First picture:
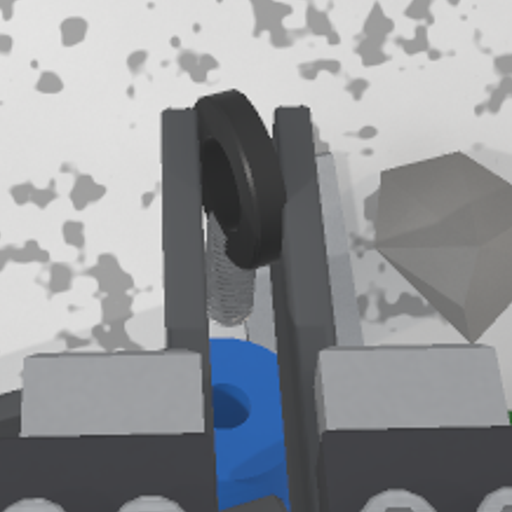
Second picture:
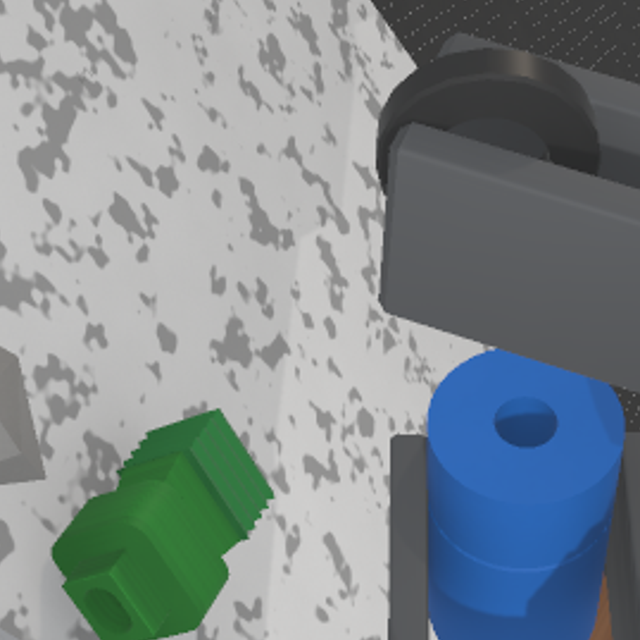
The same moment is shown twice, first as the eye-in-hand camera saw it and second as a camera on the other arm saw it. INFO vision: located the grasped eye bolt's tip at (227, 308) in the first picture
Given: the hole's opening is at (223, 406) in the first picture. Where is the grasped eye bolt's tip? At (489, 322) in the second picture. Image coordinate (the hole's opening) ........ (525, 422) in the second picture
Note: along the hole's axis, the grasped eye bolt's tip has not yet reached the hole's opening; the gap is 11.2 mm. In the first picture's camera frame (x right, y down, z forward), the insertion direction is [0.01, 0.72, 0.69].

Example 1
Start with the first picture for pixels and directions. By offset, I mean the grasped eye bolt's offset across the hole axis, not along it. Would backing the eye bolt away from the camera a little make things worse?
Yes
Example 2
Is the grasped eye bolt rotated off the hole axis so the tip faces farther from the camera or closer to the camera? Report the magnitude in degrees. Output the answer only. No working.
closer, 2.5°
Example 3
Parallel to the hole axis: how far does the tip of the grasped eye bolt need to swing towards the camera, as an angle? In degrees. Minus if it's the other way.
-2.5
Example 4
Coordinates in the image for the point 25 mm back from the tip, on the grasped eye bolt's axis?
(240, 122)
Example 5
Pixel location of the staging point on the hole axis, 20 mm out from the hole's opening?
(228, 282)
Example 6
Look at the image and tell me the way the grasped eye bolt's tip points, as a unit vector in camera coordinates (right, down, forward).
[-0.01, 0.75, 0.66]
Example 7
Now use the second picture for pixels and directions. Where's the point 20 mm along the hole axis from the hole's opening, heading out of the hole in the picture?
(537, 261)
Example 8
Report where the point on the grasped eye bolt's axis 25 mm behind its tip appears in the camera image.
(487, 73)
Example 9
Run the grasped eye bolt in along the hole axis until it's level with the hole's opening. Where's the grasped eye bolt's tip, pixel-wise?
(486, 408)
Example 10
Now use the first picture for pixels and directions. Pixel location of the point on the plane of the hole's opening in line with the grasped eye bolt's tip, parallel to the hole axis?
(225, 375)
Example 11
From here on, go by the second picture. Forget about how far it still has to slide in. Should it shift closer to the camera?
Yes
